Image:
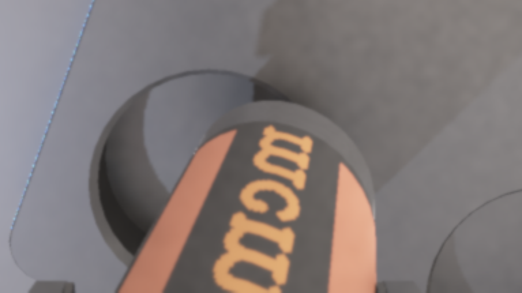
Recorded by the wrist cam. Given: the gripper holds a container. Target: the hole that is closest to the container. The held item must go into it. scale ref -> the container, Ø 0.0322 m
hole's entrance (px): (208, 184)
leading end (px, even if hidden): (281, 182)
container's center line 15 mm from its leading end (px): (267, 238)
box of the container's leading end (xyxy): [206, 106, 362, 256]
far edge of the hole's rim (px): (220, 287)
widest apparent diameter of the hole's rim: 223 px
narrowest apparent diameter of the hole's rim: 210 px
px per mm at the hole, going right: 5.3
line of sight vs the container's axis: 32.7°
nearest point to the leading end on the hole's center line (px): (208, 201)
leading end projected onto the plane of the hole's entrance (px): (278, 166)

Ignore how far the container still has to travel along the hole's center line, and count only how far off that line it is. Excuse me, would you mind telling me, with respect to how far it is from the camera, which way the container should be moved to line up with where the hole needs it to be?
Farther from the camera

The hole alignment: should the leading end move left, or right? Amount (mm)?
13.4 mm left

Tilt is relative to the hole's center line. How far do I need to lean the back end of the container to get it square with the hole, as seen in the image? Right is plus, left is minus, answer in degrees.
15.7°
